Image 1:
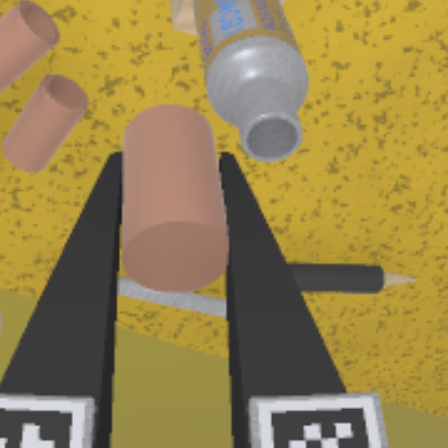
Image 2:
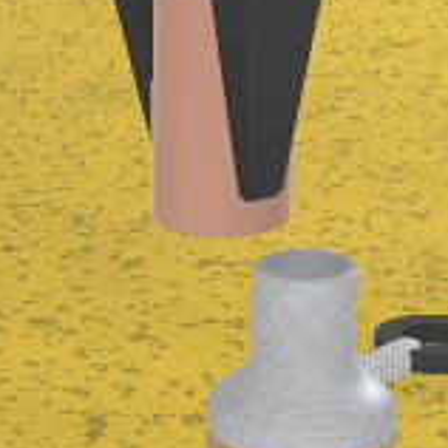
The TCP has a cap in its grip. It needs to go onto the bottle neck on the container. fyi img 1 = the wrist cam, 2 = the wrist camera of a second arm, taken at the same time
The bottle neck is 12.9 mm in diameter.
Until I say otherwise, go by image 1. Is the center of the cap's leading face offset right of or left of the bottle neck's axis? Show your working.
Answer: Leading end at (168, 140), bottle neck at (272, 138)
Gap along the axis ≈ 0.4 mm
Pushed straight on, it lands at (168, 138)
Its miss has a component of 102.7 px left
Scale that way ≈ 4.97 px/mm
Offset = 102.7 / 4.97 = 20.7 mm
=> Left

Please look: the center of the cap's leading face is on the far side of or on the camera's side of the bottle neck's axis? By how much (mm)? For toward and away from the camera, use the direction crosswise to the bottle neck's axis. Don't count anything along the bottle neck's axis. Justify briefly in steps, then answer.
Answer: Image 1: leading end at (168, 140), bottle neck at (272, 138)
Image 2: leading end at (220, 217), bottle neck at (305, 264)
Let g be the gap along the axis, d the offset away from image 1's camera, and s the offset to the right in image 1
s ≈ -20.7 mm
In image 1 it looks -5.0 mm out along the axis: 0.65 g + 0.76 d + 0.09 s = -5.0
In image 2 it looks 6.2 mm out along the axis: 0.95 g - 0.22 d - 0.23 s = 6.2
Solving: g = 0.5 mm, d = -4.5 mm
=> 4.5 mm to the camera's side
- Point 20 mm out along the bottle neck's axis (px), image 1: (290, 208)
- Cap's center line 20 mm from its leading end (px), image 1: (173, 211)
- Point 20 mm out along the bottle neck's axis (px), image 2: (310, 106)
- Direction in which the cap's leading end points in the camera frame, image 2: [0.06, 0.92, 0.38]
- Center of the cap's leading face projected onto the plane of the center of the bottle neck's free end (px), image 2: (220, 219)
